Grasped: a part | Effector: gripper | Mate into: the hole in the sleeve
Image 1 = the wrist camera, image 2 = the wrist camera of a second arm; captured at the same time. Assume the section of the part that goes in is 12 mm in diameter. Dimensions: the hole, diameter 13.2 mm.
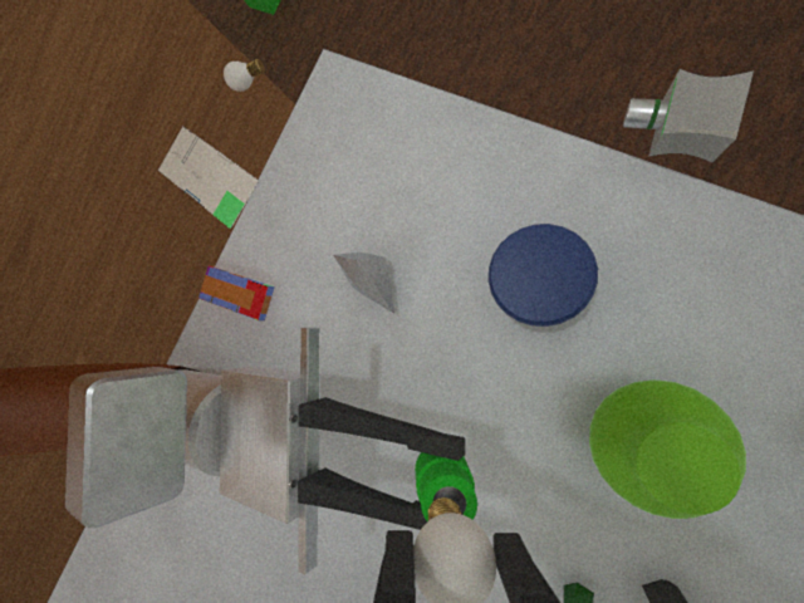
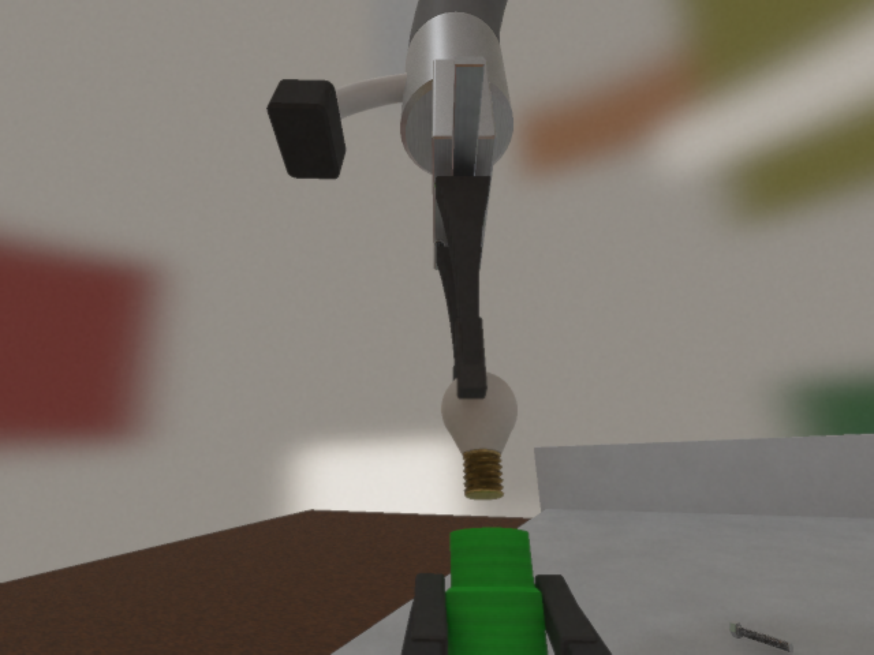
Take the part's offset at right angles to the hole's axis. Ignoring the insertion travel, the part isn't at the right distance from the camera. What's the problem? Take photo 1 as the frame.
It's too close to the camera.
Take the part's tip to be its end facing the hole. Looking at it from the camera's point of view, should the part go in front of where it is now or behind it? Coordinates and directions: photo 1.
behind
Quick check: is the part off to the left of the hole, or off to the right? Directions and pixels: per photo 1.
It's off to the left.
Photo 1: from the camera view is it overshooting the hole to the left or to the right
to the left
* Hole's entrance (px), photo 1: (449, 503)
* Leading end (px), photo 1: (444, 513)
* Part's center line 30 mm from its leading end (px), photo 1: (455, 568)
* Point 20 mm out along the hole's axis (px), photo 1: (456, 533)
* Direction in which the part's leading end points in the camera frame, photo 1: [0.01, 0.03, 1.00]
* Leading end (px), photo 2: (484, 496)
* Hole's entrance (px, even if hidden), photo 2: (489, 533)
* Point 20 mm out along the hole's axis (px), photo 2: (484, 461)
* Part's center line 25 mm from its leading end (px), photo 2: (479, 413)
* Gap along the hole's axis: 9 mm
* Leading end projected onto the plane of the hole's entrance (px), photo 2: (486, 531)
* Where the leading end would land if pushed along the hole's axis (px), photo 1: (441, 500)
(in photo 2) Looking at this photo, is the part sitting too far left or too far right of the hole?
It's sitting too far left.
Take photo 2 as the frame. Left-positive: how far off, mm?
1 mm
